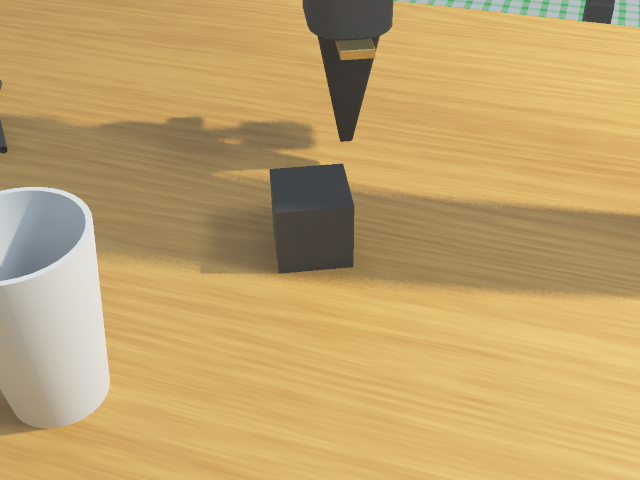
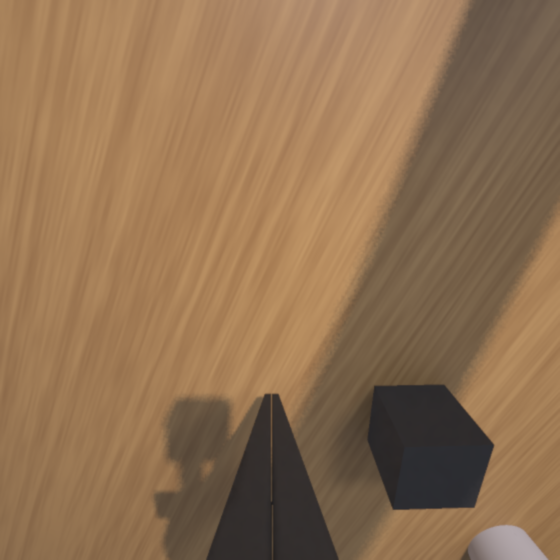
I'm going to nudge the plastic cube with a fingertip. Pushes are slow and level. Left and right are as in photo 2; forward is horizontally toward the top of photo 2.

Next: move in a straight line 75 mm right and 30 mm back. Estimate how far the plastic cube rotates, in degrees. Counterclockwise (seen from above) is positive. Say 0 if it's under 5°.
0
